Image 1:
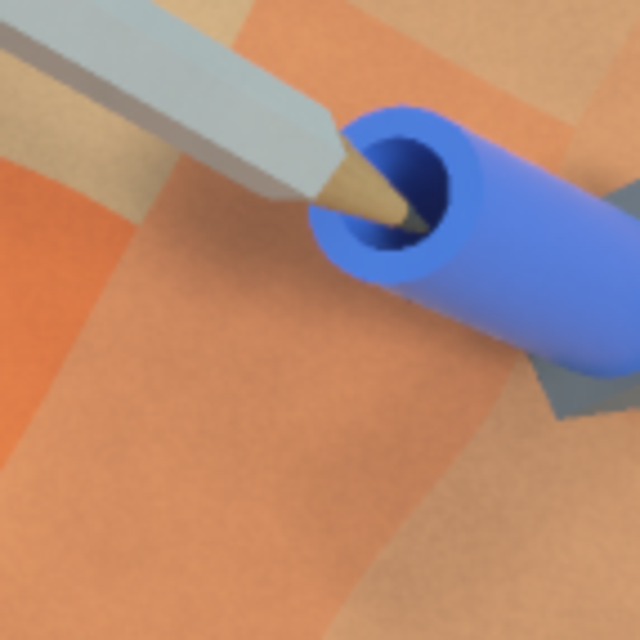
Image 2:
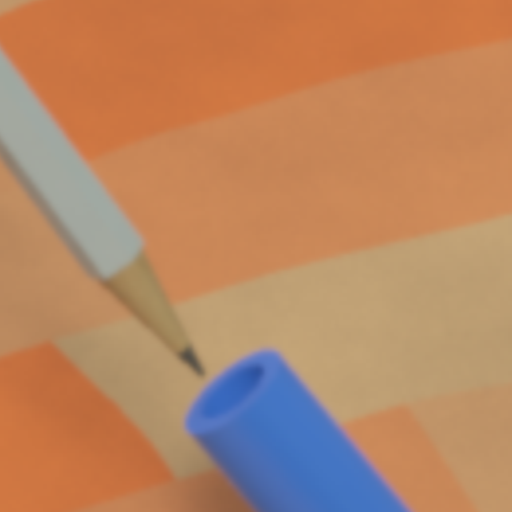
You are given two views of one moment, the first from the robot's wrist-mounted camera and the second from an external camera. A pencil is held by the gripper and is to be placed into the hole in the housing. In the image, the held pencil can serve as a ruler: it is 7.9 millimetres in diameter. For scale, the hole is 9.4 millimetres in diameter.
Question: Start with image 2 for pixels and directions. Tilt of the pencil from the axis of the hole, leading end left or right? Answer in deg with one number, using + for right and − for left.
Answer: -3

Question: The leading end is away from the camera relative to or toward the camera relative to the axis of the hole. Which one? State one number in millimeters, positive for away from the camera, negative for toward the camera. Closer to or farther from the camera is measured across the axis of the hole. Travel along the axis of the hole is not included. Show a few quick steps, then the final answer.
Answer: Image 2: leading end at (203, 375), hole at (232, 391)
Image 1: leading end at (423, 228), hole at (393, 193)
Let g be the gap along the axis, d the offset away from image 2's camera, and s the offset to the right in image 2
s ≈ -1.5 mm
In image 2 it looks 3.6 mm out along the axis: 0.94 g + 0.35 d = 3.6
In image 1 it looks -3.0 mm out along the axis: 0.51 g + 0.86 d + 0.01 s = -3.0
Solving: g = 6.6 mm, d = -7.4 mm
So: -7.4

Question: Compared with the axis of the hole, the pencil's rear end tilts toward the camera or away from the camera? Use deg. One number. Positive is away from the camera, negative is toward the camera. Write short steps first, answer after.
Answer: If it were straight, the pencil would be seen about 70° from end-on
It's seen about 73° from end-on
Its rear end leans 73 - 70 = 3° away from the camera, so its leading end points toward the camera
So: 3

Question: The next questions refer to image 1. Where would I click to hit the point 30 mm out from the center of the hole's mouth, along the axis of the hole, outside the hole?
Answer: (188, 94)

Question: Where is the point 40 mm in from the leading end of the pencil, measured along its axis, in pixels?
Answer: (114, 47)

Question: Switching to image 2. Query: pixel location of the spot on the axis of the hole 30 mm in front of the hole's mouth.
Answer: (80, 209)

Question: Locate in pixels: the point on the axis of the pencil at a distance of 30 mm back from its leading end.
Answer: (56, 179)

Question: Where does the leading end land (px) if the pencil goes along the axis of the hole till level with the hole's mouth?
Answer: (237, 416)

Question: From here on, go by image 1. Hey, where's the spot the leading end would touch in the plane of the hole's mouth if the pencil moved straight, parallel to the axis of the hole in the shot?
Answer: (465, 248)
